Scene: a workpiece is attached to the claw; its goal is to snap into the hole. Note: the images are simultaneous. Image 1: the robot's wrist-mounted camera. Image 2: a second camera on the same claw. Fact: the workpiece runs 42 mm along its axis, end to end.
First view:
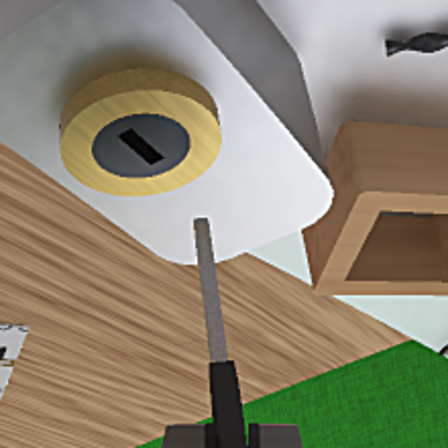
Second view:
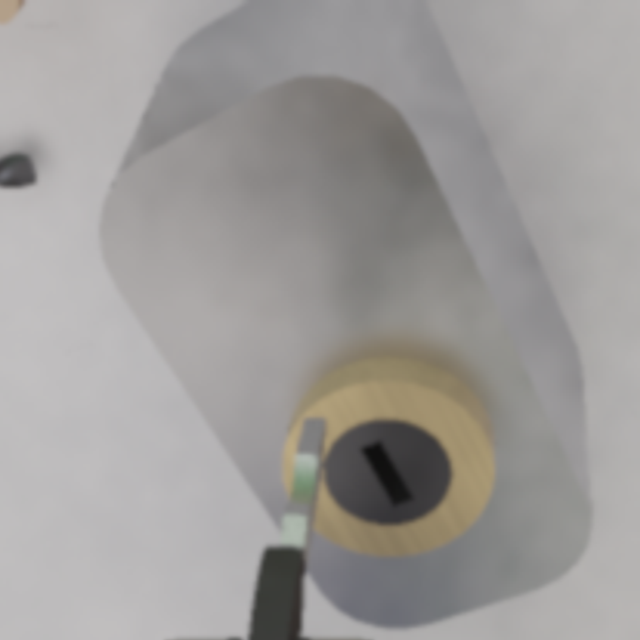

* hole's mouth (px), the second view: (387, 473)
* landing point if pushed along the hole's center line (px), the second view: (322, 387)
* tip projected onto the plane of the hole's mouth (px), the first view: (195, 185)

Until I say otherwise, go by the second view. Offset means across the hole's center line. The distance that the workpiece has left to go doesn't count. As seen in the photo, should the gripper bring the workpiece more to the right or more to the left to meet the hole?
It should bring it more to the right.

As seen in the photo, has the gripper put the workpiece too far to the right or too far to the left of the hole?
It has put it too far to the left.
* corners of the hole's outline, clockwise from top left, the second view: (359, 448), (380, 439), (414, 498), (393, 506)
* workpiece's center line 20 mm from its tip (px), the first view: (216, 341)
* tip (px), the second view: (315, 427)

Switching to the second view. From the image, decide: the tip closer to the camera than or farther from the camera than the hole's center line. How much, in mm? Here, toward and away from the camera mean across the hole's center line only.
9.5 mm closer
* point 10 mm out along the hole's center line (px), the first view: (146, 201)
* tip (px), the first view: (200, 222)

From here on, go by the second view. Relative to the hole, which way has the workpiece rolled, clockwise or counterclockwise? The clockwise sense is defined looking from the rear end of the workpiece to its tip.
clockwise
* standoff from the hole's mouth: 7.2 mm
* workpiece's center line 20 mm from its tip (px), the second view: (292, 557)
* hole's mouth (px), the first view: (141, 147)
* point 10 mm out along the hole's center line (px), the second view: (380, 532)

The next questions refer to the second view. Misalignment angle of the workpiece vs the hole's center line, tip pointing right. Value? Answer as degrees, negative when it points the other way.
0

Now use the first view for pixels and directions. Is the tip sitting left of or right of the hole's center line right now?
right
